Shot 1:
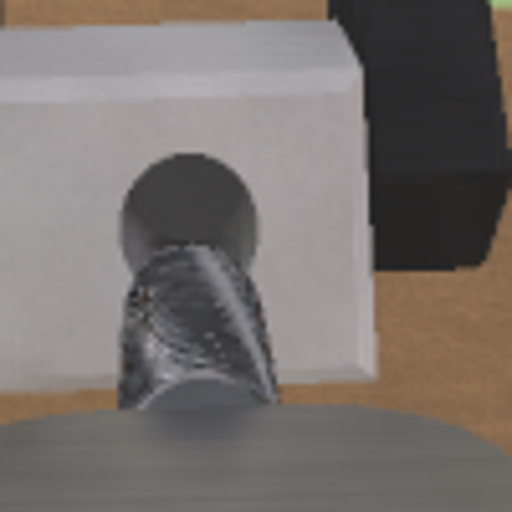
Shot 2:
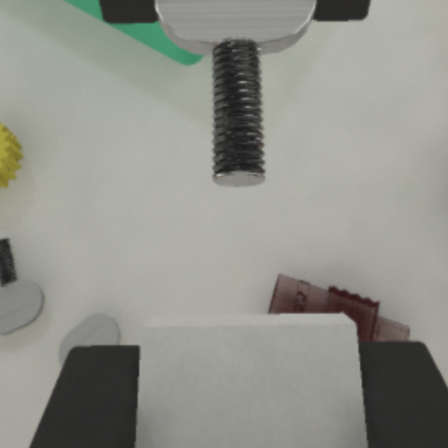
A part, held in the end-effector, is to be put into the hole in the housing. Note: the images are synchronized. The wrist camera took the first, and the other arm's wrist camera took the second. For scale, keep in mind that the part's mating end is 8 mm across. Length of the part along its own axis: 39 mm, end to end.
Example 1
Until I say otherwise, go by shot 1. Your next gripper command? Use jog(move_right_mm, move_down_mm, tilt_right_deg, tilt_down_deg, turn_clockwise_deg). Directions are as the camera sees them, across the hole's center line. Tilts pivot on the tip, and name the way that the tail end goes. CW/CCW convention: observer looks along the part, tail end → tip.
jog(0.2, -0.2, 0, 0, 0)
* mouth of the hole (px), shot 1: (189, 229)
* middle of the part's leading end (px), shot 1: (191, 319)
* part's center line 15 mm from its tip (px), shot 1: (200, 418)
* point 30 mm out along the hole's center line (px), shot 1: (202, 396)
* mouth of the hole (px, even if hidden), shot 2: (239, 318)
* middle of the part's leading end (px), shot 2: (239, 181)
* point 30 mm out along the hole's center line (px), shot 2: (236, 97)
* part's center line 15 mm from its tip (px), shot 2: (237, 82)
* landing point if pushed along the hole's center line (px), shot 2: (241, 318)
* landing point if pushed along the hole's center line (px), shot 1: (185, 232)
